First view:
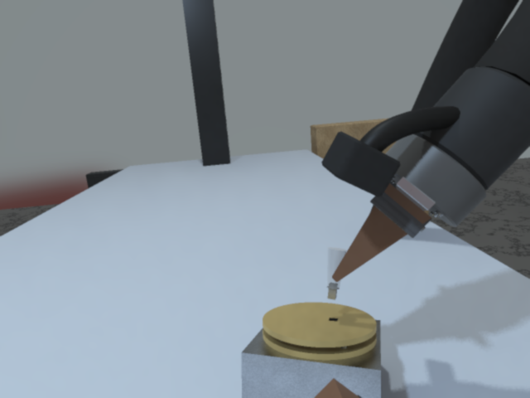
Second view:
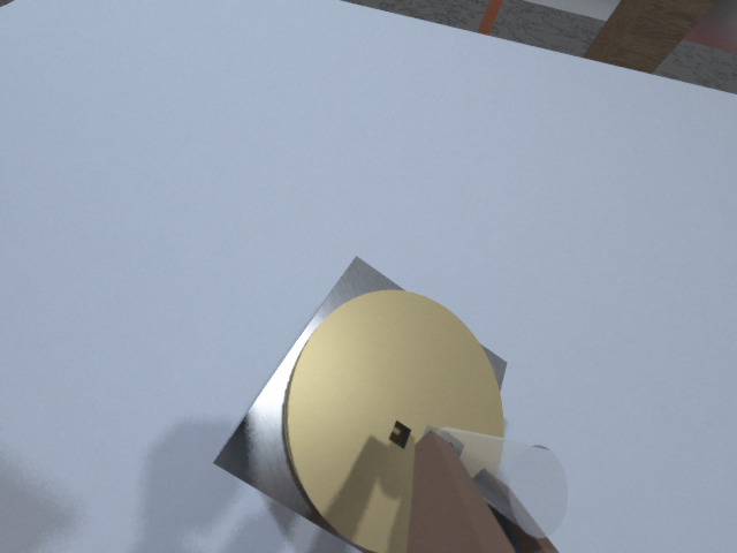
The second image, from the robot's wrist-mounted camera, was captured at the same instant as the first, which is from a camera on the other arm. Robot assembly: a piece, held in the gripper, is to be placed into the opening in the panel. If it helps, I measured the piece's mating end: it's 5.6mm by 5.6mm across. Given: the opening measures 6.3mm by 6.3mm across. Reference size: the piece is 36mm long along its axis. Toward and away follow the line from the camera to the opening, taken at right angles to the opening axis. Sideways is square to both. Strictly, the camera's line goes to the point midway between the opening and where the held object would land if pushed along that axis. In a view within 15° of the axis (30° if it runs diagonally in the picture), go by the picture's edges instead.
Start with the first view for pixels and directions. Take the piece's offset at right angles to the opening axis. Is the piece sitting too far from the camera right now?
Yes
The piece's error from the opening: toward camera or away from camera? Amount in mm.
Away from camera, 2 mm.
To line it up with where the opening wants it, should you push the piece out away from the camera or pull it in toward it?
Pull in
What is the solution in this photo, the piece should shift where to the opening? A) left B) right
B
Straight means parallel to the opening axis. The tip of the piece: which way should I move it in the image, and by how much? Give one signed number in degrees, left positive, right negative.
-6°
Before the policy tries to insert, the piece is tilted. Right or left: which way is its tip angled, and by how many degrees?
Left, 6 degrees
